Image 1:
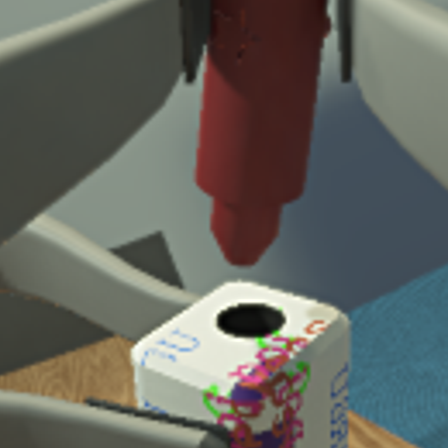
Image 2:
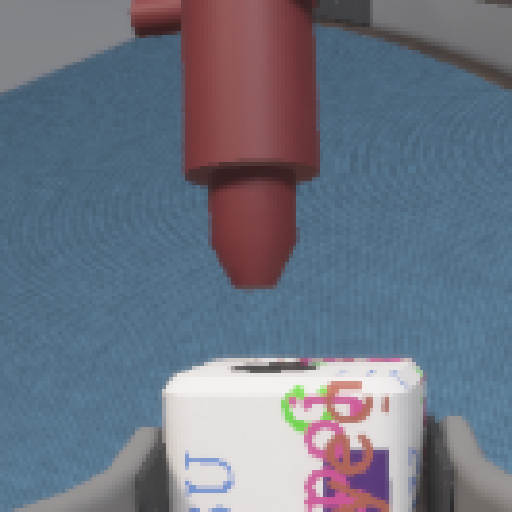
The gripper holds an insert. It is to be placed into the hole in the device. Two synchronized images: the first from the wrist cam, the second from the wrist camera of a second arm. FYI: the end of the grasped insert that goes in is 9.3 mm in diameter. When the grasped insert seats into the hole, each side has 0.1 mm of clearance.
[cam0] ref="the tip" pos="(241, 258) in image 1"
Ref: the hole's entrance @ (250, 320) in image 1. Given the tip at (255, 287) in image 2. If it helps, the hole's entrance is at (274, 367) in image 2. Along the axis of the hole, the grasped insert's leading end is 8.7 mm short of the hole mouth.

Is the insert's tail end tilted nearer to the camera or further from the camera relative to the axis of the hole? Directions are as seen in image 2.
Further
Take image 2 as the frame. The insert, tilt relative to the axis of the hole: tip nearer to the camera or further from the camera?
Nearer
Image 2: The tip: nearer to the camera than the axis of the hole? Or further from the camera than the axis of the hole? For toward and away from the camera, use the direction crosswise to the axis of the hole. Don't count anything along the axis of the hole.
Nearer
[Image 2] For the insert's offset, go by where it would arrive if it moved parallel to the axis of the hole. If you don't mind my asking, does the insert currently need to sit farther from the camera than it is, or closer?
farther
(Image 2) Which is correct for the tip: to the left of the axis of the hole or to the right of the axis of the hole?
Left
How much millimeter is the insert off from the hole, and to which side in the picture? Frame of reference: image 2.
2 mm to the left
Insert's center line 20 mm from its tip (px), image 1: (256, 126)
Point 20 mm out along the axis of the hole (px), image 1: (244, 191)
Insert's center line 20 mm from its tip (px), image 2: (249, 103)
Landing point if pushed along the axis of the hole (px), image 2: (257, 369)
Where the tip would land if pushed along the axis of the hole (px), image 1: (243, 311)
